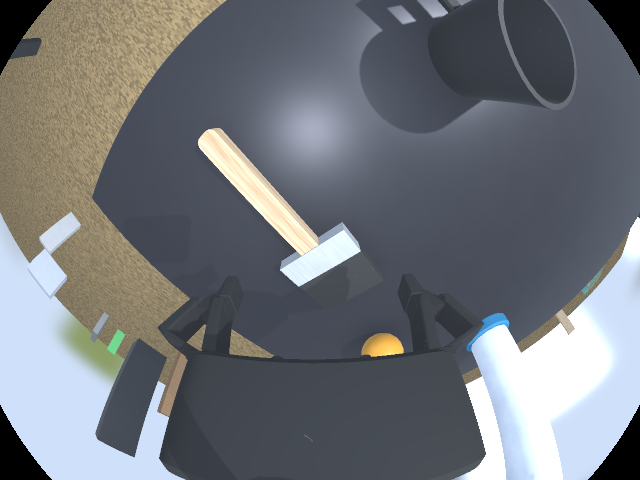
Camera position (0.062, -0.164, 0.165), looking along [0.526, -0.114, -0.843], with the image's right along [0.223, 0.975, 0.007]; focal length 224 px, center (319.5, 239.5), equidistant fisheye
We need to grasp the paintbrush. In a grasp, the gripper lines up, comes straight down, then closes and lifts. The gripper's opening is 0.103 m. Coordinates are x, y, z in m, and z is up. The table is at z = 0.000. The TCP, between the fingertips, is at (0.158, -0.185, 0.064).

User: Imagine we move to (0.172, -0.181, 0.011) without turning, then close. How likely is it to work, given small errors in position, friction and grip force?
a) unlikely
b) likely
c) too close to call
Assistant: c

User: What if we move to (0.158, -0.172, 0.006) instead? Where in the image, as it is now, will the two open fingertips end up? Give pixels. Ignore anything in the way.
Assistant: (273, 235) and (394, 233)

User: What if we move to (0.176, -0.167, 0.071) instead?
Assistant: (275, 308) and (426, 302)
